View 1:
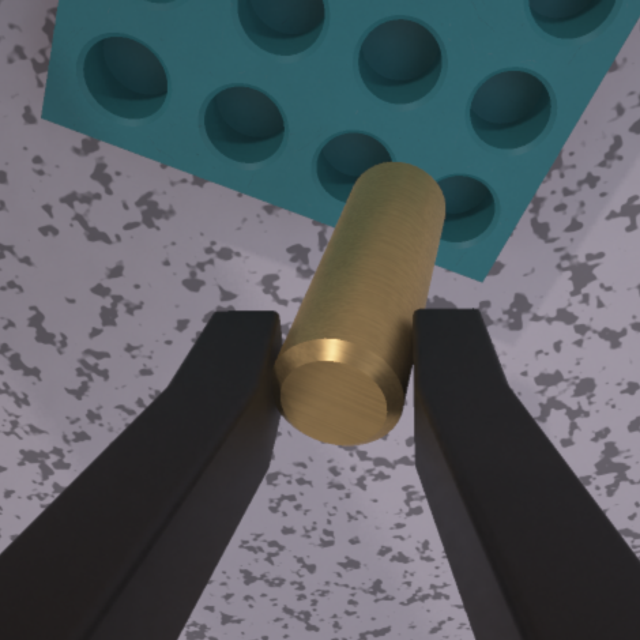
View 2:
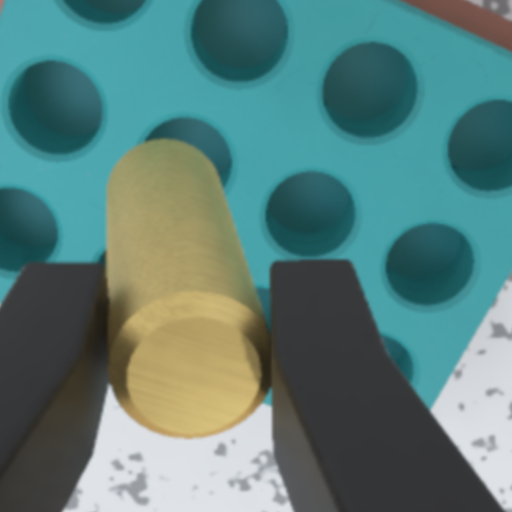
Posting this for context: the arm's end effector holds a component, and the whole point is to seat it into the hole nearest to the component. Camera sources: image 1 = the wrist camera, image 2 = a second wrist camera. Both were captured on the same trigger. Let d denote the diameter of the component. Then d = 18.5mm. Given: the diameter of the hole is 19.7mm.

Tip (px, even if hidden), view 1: (398, 203)
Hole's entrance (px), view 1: (400, 65)
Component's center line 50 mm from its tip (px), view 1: (349, 355)
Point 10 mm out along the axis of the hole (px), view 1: (400, 80)
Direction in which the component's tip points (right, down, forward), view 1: [0.15, -0.60, 0.79]
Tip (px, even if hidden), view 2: (163, 191)
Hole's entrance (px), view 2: (185, 164)
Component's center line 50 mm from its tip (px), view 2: (186, 330)
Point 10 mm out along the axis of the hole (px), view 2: (182, 177)
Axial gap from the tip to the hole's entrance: 50 mm
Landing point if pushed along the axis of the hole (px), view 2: (184, 120)
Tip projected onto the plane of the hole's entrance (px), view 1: (399, 104)
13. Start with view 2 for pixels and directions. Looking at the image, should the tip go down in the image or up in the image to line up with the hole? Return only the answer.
Down
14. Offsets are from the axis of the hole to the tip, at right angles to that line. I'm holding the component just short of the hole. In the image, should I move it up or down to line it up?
down
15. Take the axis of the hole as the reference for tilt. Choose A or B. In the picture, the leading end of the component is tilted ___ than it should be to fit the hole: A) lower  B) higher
B
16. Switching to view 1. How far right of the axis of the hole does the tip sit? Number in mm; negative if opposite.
0
